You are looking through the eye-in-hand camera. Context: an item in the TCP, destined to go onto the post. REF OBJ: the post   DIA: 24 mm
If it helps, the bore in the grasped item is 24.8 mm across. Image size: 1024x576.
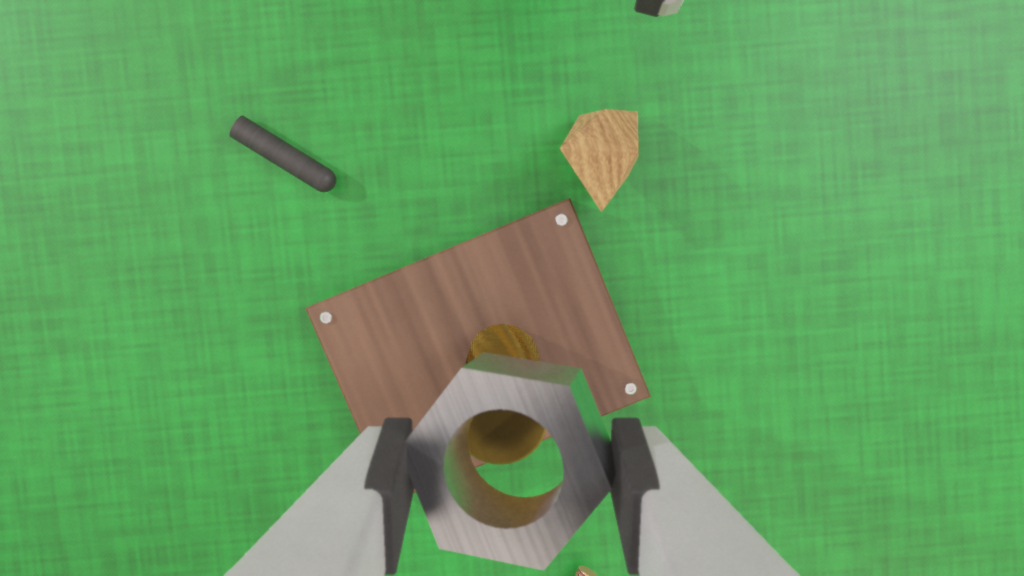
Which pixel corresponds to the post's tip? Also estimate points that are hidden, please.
(499, 417)

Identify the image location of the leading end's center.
(521, 443)

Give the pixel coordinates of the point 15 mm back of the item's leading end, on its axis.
(508, 461)

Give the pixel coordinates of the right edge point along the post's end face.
(545, 417)

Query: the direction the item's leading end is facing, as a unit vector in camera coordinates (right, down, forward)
[0.19, -0.09, 0.98]

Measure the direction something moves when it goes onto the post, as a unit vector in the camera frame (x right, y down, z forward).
[0.00, -0.08, 1.00]

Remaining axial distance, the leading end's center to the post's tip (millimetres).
Can't tell exactly when looking along the axis: about 0 to 17 mm. A look from the side would help.

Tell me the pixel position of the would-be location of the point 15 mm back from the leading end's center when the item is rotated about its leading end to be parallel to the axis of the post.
(521, 461)

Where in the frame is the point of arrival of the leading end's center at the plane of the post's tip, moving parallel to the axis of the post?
(520, 432)

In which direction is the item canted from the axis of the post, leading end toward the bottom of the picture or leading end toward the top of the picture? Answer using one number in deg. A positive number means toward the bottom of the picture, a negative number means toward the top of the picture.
0

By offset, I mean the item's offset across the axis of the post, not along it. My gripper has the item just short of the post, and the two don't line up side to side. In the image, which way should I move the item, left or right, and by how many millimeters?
Left, 4.9 mm

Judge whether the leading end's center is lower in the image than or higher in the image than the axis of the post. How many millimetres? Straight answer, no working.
Lower, 3.6 mm

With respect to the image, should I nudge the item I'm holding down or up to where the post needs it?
up
